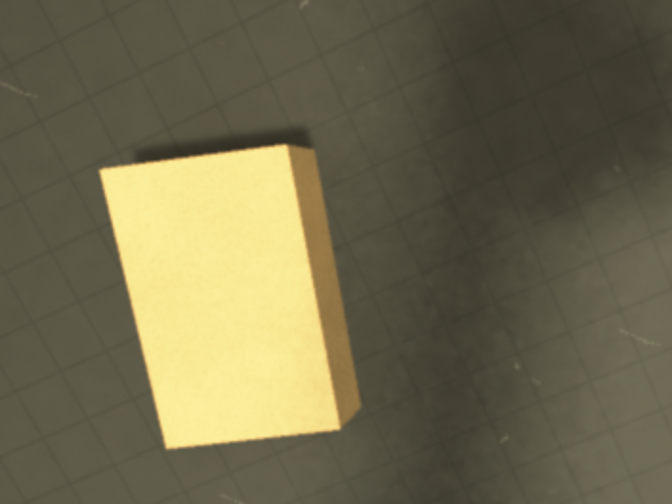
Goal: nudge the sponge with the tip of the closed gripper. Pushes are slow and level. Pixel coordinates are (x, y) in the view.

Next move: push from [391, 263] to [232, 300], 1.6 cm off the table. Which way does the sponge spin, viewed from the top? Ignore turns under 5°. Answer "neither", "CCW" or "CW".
neither

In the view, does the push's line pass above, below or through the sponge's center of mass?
Through it

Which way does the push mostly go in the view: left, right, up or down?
left
